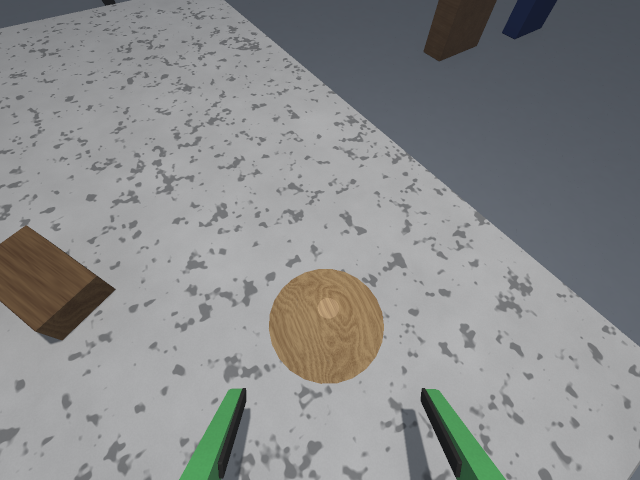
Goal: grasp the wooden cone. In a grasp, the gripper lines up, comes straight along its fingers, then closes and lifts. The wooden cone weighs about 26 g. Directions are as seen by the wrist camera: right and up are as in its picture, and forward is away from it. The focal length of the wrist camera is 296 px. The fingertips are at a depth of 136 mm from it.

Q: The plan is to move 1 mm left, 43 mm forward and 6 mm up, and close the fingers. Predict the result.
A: It slips out of the fingers as they lift.

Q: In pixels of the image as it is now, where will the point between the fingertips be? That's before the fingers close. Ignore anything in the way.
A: [329, 346]

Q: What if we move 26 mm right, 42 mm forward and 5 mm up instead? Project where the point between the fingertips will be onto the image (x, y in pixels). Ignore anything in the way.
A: [374, 349]

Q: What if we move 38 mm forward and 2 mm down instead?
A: [331, 363]

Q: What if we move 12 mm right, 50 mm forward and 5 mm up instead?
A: [349, 344]
